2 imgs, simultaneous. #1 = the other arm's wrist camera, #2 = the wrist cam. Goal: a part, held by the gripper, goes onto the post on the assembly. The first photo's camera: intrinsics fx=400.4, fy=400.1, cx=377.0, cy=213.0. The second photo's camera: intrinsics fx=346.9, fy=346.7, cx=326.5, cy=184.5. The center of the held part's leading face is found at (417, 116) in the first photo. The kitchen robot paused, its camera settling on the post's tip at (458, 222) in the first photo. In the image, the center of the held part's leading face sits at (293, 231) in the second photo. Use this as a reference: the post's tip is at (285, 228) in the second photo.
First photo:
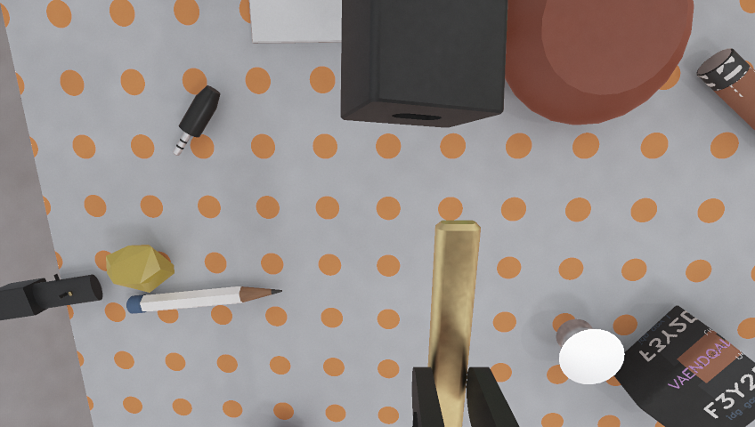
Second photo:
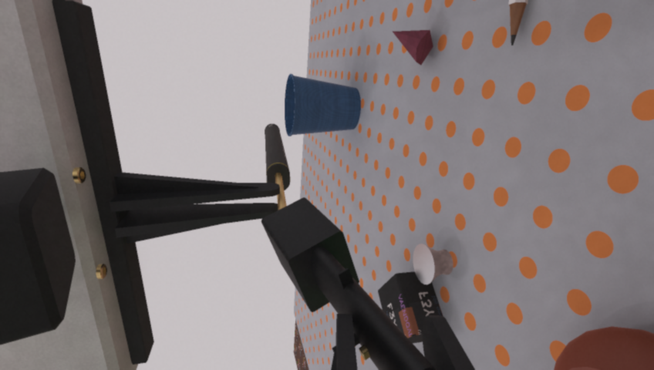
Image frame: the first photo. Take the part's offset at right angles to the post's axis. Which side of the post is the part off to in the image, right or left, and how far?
Left, 6 mm
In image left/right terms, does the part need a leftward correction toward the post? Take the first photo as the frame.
No
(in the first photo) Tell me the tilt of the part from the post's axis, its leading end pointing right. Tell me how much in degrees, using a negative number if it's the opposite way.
1
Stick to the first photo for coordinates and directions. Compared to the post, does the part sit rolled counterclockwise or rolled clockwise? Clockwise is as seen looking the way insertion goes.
Counterclockwise
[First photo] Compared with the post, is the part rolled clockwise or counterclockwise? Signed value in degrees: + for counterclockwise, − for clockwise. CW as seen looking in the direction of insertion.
20
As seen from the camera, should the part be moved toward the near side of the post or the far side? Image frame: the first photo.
near
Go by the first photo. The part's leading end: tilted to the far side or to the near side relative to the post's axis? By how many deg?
Near side, 16°
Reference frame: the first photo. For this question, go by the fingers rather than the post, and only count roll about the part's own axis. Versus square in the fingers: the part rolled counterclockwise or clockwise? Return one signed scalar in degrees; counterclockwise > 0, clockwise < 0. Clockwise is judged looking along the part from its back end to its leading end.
19
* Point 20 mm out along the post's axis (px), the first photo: (469, 63)
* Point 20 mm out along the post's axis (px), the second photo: (289, 262)
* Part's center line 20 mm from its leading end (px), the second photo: (323, 269)
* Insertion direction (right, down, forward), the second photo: [-0.17, -0.33, 0.93]
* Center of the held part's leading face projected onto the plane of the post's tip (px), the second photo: (289, 211)
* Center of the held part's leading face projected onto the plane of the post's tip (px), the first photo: (413, 218)
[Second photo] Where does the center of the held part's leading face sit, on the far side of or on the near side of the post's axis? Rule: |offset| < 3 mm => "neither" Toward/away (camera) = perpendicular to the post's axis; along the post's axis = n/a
Near side
